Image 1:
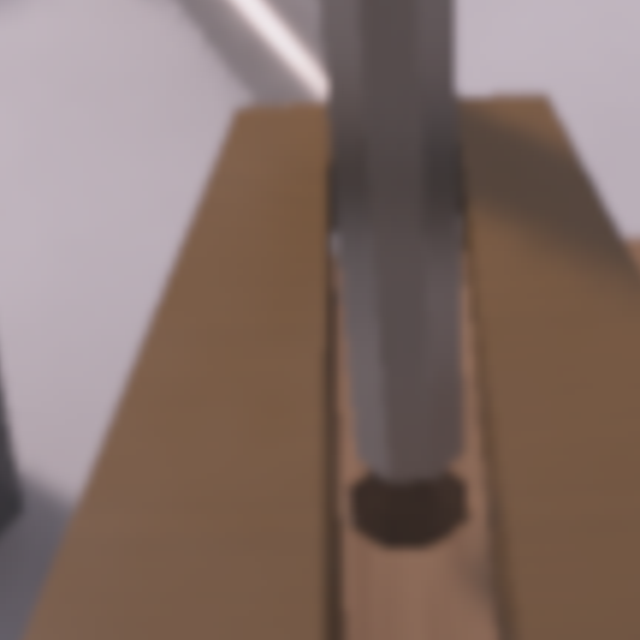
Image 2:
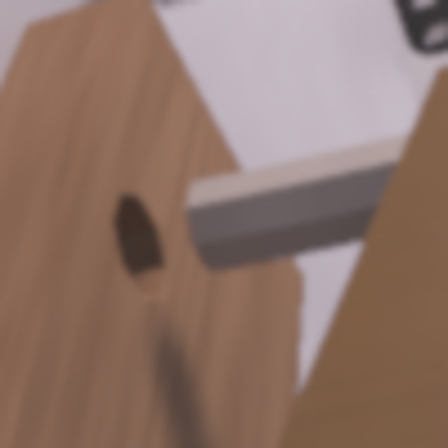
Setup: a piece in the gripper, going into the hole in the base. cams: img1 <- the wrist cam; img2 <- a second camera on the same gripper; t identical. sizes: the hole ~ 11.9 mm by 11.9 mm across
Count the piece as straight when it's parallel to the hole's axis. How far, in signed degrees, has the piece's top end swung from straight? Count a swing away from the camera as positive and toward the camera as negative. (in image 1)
-3.1°
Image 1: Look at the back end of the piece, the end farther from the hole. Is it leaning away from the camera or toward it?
Toward it
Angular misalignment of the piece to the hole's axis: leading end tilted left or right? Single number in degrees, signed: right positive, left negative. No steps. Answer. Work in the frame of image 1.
-1.1
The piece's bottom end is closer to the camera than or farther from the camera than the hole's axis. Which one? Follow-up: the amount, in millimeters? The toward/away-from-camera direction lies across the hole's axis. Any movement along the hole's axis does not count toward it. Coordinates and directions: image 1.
1.0 mm farther
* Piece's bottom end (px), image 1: [409, 440]
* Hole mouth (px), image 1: [408, 502]
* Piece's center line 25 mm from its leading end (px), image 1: [399, 253]
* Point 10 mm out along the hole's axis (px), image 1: [401, 433]
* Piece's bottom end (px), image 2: [205, 227]
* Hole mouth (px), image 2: [141, 245]
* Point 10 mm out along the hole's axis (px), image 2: [217, 225]
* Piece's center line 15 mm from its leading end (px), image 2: [325, 201]
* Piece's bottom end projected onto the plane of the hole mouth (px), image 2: [145, 243]
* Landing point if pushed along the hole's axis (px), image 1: [414, 494]
